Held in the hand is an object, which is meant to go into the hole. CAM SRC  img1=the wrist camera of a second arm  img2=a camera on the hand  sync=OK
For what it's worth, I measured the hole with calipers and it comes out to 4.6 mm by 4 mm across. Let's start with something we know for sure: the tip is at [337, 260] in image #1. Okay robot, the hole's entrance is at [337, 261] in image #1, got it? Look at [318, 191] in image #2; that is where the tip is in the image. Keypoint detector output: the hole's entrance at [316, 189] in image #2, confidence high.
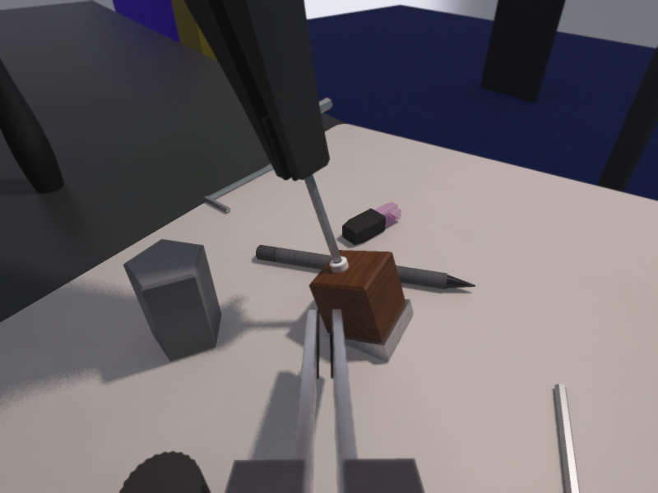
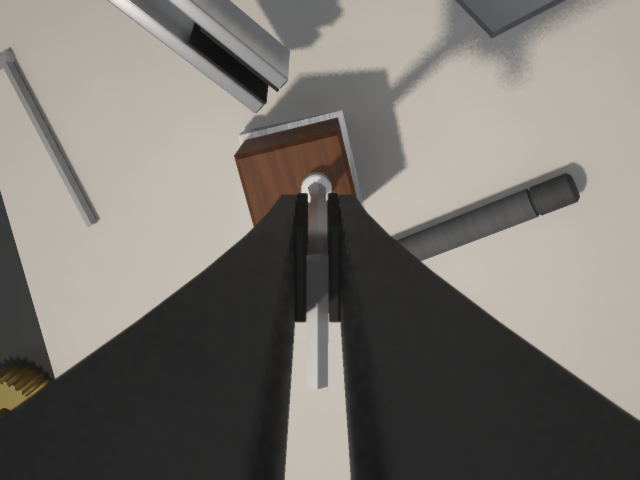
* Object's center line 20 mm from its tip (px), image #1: [323, 220]
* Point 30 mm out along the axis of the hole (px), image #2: [315, 219]
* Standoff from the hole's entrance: 0.1 mm

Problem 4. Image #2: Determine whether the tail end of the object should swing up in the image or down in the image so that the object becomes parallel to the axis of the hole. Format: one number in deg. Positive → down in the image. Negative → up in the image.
0

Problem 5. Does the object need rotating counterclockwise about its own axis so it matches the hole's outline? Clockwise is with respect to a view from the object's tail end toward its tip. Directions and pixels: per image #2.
Yes
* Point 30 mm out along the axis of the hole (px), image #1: [316, 200]
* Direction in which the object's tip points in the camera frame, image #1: [0.29, 0.84, 0.46]

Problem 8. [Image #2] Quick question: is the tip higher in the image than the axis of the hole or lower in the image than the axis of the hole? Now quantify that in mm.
0.3 mm lower
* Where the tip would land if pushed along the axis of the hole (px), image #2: [318, 191]
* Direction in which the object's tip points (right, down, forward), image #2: [0.00, -0.28, 0.96]
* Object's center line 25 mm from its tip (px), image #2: [318, 215]
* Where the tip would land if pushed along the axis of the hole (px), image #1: [337, 260]
